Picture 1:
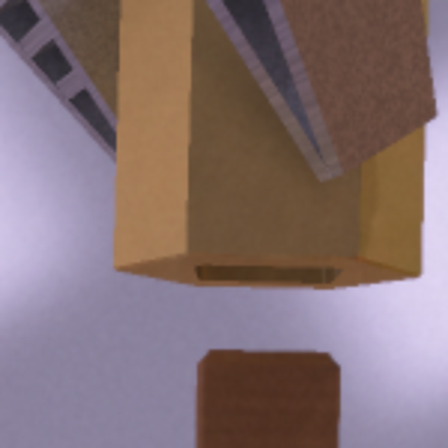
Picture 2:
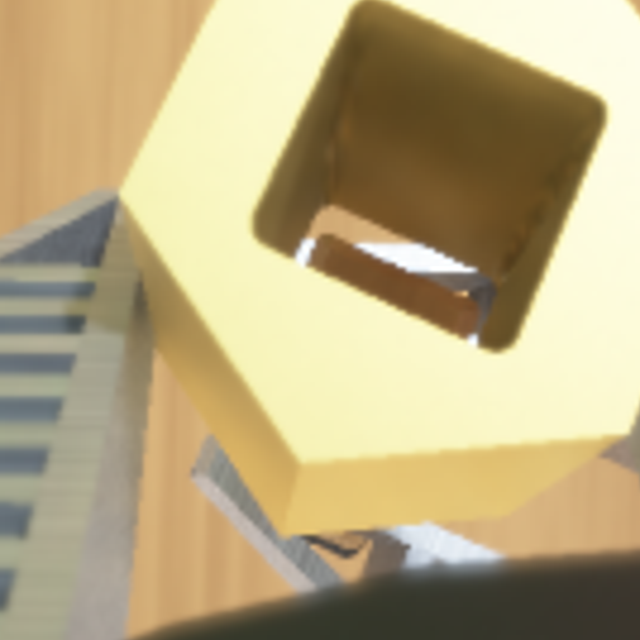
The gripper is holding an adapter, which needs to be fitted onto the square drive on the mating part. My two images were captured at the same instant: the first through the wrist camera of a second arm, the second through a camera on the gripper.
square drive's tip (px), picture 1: [266, 353]
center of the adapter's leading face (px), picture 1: [266, 274]
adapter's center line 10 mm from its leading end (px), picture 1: [269, 167]
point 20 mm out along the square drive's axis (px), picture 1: [271, 138]
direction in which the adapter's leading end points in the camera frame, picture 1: [-0.03, 1.00, -0.02]
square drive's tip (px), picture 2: [366, 346]
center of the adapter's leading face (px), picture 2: [372, 330]
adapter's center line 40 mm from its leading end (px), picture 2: [423, 189]
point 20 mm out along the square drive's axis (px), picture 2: [386, 294]
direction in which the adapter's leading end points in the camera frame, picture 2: [-0.02, 0.39, 0.92]
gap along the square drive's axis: 7.3 mm
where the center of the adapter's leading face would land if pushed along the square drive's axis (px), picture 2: [365, 348]
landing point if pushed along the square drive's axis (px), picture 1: [265, 353]
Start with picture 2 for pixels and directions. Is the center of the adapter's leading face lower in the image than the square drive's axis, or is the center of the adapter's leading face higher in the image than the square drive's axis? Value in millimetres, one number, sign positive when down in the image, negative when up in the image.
0.1
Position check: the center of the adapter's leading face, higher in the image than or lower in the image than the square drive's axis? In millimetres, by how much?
lower, 0.1 mm
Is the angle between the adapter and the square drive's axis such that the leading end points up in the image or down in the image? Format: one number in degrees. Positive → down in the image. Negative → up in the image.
0
